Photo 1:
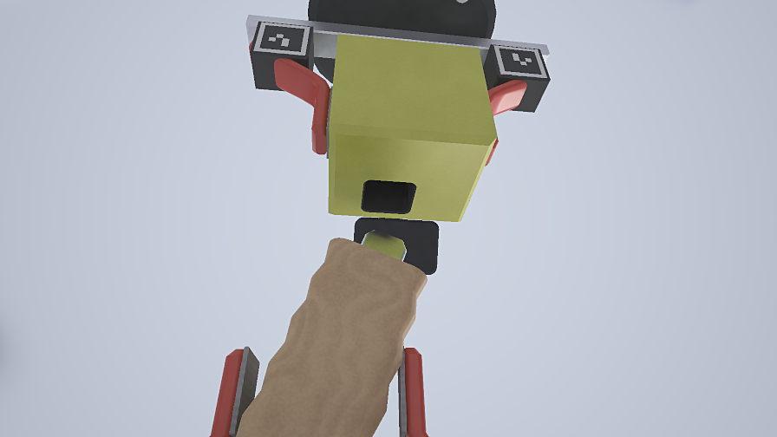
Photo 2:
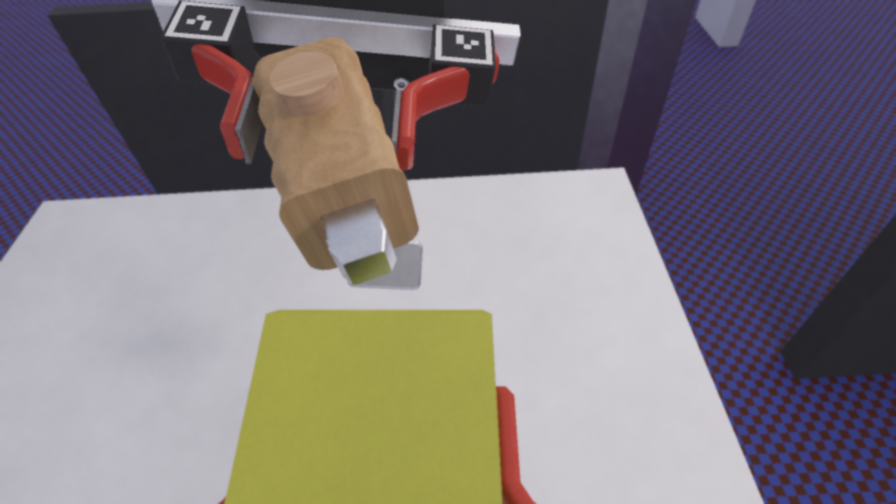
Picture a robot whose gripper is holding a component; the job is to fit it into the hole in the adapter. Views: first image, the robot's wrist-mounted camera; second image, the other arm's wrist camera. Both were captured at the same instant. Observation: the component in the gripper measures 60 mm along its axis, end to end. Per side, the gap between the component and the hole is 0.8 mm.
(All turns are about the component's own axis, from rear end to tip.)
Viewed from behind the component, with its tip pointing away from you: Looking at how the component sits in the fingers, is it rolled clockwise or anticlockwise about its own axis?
Clockwise
